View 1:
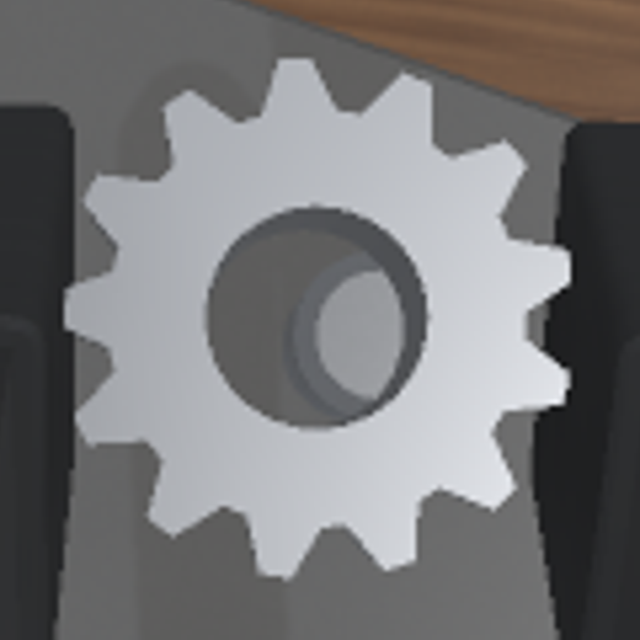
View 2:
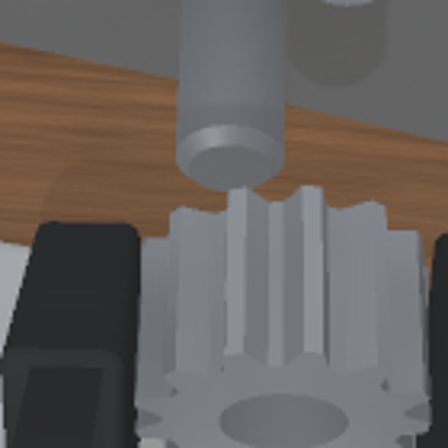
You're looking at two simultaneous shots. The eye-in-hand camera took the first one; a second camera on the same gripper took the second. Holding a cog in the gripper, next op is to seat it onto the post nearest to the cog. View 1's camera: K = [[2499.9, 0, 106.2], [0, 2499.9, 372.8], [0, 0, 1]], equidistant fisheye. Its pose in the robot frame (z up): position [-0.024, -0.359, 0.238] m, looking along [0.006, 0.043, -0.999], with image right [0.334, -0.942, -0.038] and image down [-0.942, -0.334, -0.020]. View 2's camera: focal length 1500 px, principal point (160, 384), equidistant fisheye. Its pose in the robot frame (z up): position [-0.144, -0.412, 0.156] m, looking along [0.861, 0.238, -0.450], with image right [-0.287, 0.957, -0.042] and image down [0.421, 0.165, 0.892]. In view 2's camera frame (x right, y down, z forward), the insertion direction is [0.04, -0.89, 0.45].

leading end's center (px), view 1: (304, 329)
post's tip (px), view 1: (380, 334)
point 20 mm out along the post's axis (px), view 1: (403, 323)
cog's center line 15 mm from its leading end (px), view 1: (314, 320)
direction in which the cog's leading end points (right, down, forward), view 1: [0.04, 0.02, 1.00]
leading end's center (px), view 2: (283, 266)
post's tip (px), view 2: (229, 169)
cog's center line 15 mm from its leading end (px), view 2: (283, 392)
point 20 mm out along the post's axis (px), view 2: (226, 327)
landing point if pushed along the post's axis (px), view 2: (283, 169)
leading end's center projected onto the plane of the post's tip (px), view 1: (296, 336)
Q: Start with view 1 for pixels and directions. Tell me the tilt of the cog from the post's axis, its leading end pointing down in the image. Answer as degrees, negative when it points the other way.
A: 0
